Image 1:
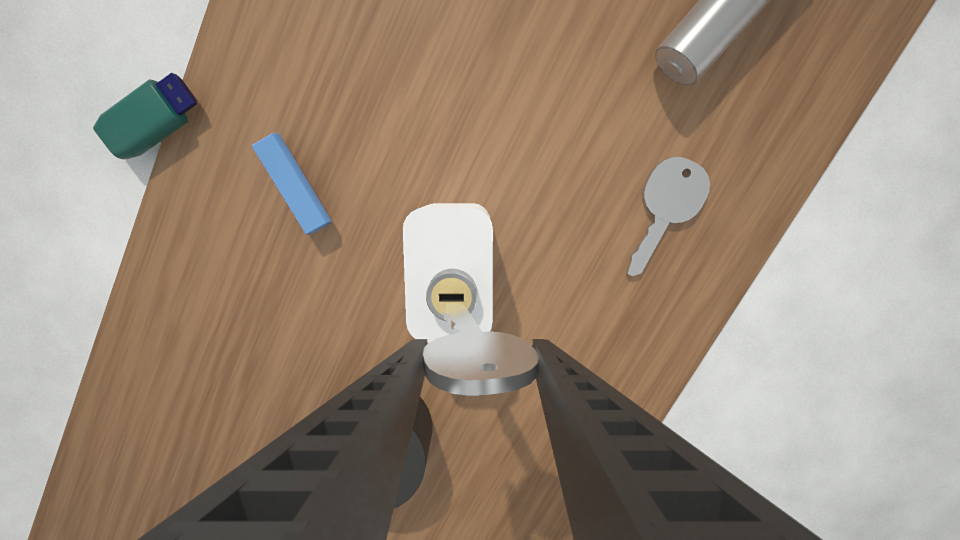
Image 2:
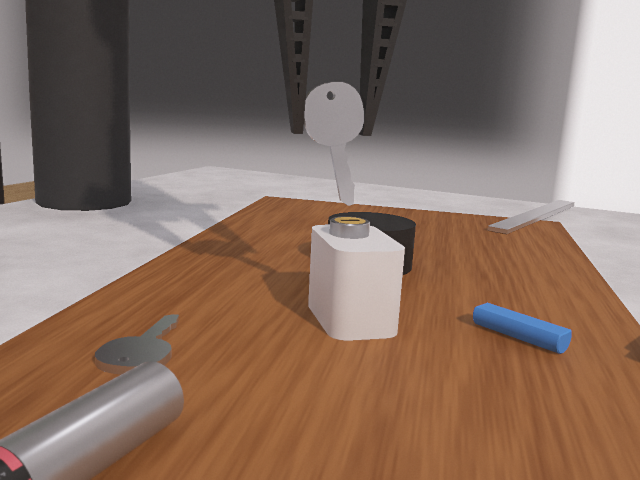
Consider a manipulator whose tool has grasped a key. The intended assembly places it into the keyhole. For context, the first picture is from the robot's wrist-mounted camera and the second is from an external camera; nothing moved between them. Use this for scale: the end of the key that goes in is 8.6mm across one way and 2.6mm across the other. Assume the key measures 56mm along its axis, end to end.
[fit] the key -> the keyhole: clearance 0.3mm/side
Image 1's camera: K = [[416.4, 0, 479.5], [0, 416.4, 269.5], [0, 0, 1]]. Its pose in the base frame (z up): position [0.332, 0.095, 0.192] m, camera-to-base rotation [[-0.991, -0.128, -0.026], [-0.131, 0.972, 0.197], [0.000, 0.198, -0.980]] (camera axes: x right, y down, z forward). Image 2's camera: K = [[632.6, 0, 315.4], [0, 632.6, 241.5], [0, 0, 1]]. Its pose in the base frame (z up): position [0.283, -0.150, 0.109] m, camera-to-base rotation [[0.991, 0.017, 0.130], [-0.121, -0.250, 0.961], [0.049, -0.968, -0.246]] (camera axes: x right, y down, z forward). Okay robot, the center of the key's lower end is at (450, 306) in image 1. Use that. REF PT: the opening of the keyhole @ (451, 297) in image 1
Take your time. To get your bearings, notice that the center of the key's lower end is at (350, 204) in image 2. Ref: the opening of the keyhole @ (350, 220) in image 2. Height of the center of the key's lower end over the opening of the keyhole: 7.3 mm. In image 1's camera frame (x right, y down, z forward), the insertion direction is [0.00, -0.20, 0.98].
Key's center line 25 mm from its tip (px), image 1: (465, 333)
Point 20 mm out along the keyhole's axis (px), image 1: (447, 314)
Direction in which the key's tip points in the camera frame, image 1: [-0.24, -0.22, 0.94]
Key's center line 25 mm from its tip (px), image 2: (340, 152)
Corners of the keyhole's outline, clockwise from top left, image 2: (339, 219), (358, 219), (360, 221), (341, 221)
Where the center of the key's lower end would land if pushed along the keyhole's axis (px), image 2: (349, 219)
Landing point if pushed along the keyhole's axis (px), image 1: (451, 301)
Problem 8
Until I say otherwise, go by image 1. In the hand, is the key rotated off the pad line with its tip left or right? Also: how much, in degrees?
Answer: 14° left
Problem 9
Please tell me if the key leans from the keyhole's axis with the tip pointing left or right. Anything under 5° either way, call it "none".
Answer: Left
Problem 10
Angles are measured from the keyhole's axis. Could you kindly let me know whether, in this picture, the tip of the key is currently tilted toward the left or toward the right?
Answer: The tip is tilted toward the left.
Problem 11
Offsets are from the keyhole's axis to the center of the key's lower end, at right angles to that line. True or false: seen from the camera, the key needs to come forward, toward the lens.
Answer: True
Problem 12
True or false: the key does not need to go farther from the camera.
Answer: True
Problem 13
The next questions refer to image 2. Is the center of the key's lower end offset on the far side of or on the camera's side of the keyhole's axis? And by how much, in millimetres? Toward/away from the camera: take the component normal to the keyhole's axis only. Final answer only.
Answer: 1 mm to the far side
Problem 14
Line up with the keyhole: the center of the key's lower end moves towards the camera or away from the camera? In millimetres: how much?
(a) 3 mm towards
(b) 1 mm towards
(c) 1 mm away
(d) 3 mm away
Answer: b
